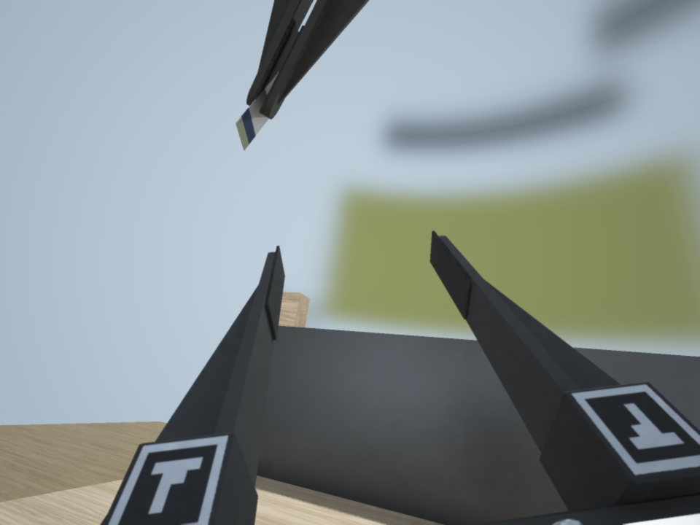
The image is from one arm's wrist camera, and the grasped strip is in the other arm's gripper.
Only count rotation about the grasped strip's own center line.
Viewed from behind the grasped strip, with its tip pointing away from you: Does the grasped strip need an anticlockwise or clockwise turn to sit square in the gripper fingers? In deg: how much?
anticlockwise, 18.1°
